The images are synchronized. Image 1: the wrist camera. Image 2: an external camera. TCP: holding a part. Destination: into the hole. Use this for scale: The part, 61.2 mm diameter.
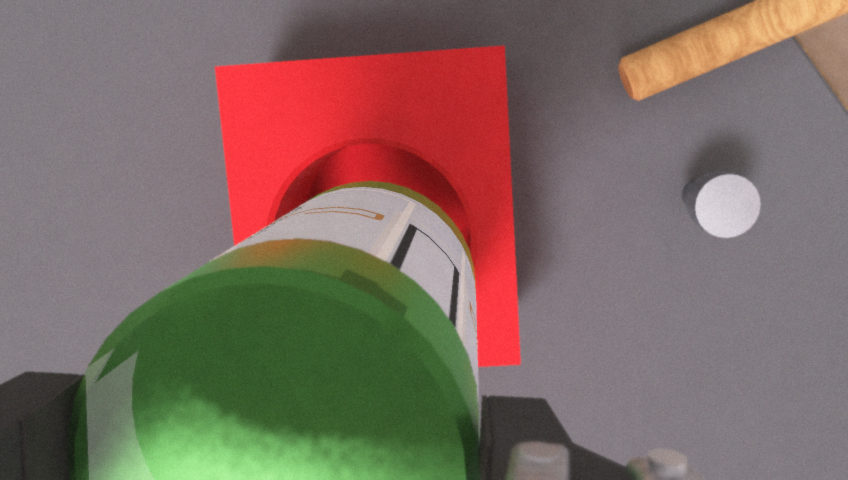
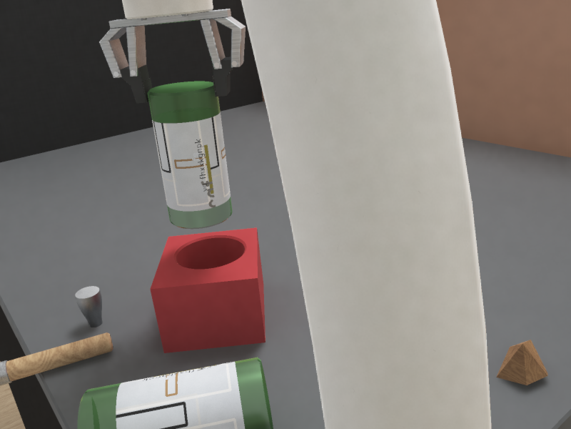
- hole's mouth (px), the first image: (370, 245)
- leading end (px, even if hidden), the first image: (372, 283)
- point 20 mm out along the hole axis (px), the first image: (363, 256)
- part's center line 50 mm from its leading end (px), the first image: (346, 330)
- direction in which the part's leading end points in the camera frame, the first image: [0.06, -0.17, 0.98]
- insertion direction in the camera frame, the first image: [0.04, -0.17, 0.98]
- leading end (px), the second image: (201, 216)
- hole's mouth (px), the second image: (210, 251)
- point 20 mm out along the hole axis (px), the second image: (207, 232)
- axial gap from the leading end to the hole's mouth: 35.8 mm
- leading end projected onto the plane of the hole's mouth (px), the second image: (206, 249)
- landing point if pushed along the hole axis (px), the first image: (383, 259)
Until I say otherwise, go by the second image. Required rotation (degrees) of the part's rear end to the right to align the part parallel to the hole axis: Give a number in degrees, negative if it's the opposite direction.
-1
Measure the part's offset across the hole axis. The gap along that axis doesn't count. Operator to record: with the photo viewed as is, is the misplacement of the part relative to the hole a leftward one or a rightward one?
Leftward
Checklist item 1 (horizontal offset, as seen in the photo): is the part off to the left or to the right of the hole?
Left
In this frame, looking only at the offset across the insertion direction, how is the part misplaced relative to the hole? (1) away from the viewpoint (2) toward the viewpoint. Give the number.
1
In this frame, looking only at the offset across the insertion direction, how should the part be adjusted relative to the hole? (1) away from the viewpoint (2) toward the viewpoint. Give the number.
2
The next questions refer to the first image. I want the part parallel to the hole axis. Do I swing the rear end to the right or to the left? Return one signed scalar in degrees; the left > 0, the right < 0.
-1
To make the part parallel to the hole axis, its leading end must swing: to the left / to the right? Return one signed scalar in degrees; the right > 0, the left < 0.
-1
